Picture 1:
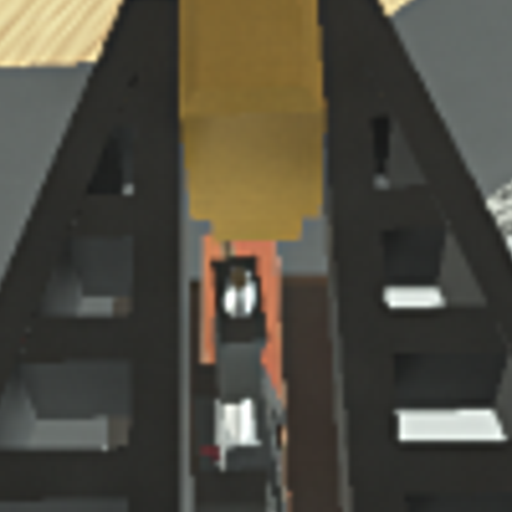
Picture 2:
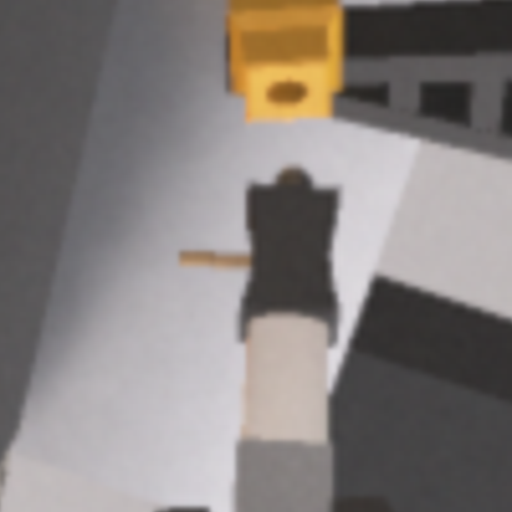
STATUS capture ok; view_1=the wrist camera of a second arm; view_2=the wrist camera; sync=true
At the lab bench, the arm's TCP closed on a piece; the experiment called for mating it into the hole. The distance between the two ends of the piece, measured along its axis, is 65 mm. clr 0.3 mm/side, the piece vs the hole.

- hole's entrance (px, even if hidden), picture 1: (255, 197)
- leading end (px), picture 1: (239, 278)
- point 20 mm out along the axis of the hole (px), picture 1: (258, 299)
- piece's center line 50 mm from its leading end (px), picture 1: (236, 448)
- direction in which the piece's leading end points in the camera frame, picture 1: [-0.04, -0.54, -0.84]
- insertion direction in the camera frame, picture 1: [-0.07, -0.57, -0.82]
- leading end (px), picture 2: (294, 172)
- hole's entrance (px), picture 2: (287, 93)
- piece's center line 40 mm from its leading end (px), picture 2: (282, 485)
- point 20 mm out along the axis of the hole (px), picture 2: (291, 224)
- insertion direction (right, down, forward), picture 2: [0.03, -0.81, 0.58]
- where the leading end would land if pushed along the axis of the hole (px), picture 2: (290, 78)
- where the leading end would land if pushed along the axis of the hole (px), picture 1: (234, 202)
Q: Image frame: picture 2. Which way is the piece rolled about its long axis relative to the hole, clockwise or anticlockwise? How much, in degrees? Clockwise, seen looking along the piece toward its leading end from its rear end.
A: Unclear from this view: probably between 20 degrees clockwise and 10 degrees anticlockwise. A closer look or another angle would help.
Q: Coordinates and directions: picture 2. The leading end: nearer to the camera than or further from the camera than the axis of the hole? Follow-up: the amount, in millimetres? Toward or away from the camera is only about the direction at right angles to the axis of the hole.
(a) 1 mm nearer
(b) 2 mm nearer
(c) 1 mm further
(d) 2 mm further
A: b
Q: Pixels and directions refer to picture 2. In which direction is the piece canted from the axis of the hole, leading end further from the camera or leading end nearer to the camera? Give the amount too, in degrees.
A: further, 2 degrees
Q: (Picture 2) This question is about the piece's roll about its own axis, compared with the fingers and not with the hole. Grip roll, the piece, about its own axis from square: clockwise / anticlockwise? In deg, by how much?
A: Can't tell exactly from this view: somewhere between 21 degrees clockwise and 9 degrees anticlockwise. I'd look again from closer, or from another side.
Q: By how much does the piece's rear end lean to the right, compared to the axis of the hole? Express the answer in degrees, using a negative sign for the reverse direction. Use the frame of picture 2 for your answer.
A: -3
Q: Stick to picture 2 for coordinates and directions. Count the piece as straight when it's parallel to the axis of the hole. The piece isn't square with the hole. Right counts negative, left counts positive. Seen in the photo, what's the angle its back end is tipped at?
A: 3°
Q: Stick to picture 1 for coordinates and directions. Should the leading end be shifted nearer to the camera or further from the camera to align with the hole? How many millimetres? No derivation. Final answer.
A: 0 mm
